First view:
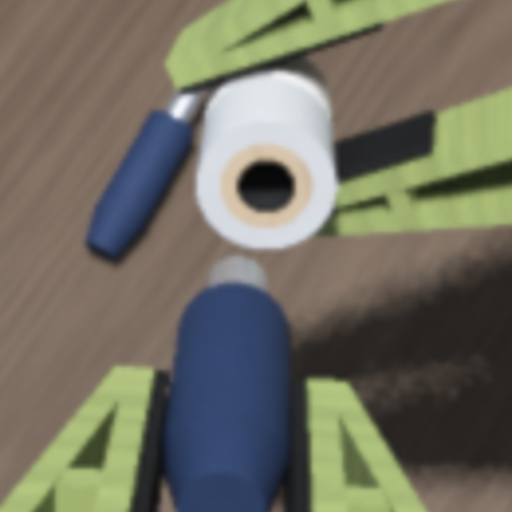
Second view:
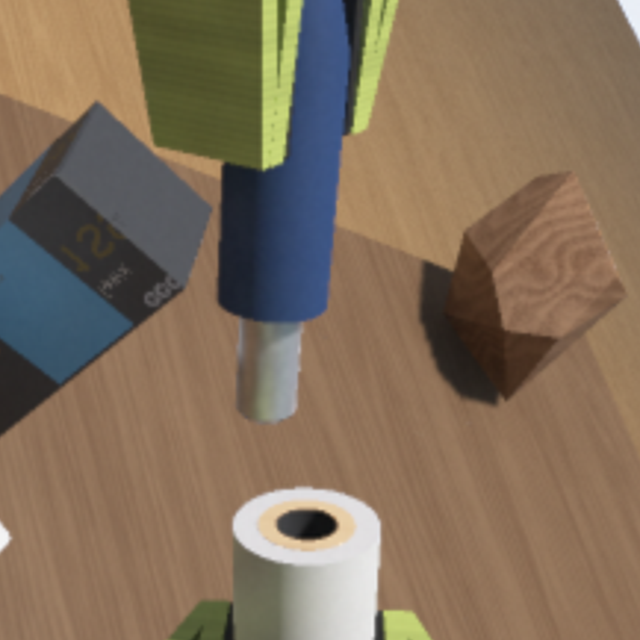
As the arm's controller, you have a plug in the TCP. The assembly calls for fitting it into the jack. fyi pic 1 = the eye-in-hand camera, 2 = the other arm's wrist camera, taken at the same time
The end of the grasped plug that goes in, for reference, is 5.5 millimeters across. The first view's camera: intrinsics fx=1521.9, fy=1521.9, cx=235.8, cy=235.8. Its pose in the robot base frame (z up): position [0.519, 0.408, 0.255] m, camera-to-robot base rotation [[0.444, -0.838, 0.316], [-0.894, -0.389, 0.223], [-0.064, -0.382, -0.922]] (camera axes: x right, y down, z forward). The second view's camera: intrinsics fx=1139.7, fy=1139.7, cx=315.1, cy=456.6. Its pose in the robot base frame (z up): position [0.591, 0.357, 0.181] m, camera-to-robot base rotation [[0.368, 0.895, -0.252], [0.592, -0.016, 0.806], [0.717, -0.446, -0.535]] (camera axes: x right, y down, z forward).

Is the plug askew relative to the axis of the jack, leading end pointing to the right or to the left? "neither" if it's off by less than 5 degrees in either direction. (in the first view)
neither
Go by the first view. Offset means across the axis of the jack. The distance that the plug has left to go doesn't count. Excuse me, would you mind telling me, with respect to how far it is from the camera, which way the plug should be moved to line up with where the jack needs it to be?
Nearer the camera
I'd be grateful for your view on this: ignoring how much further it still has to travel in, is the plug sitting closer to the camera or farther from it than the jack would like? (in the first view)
farther
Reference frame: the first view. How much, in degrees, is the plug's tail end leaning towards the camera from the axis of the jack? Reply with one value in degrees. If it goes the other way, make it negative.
3
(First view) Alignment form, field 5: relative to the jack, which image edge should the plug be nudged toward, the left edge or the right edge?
Right edge
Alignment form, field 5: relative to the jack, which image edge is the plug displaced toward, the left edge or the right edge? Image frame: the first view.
Left edge
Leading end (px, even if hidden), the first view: (237, 279)
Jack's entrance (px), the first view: (266, 186)
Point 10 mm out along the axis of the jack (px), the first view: (264, 231)
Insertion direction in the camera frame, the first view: [0.03, -0.44, 0.90]
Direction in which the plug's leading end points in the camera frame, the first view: [0.03, -0.39, 0.92]
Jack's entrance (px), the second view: (306, 524)
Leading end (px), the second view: (264, 415)
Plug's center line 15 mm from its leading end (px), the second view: (275, 257)
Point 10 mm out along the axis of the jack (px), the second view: (309, 425)
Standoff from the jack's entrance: 9 mm
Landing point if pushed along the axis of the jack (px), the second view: (264, 498)
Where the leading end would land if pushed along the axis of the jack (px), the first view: (239, 238)
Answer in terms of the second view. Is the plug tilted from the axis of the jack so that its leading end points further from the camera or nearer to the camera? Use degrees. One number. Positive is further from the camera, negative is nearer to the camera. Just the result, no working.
1
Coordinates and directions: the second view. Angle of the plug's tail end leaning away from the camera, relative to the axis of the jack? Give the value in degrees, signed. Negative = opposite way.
-1
